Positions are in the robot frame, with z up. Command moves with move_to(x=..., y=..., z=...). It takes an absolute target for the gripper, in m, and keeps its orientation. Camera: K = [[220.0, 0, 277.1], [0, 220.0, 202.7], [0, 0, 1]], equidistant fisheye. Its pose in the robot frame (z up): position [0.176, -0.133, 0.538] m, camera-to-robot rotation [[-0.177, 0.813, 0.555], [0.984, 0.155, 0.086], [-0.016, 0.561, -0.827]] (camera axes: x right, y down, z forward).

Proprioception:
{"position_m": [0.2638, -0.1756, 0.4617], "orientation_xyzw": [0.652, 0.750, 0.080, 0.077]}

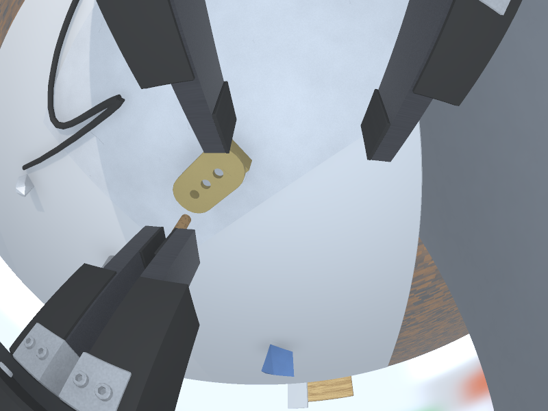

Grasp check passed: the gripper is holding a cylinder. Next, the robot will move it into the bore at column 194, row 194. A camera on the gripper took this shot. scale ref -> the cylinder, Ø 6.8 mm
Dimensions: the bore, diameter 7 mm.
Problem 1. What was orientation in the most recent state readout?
[0.652, 0.750, 0.080, 0.077]
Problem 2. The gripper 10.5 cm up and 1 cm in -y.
move_to(x=0.2638, y=-0.1856, z=0.5667)
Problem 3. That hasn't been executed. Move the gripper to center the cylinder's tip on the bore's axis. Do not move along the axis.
move_to(x=0.2586, y=-0.1765, z=0.4617)
